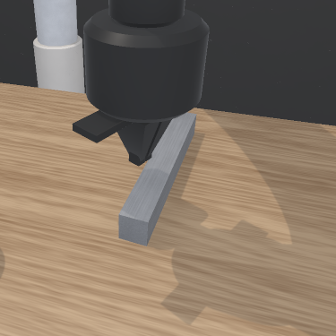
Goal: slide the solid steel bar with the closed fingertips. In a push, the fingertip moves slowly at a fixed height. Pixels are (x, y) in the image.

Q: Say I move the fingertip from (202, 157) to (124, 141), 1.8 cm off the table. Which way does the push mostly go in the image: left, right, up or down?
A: left

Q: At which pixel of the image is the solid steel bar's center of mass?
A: (163, 166)

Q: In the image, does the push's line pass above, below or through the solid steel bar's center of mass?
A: Above it

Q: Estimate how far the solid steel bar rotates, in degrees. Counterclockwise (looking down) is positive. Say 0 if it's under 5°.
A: 40
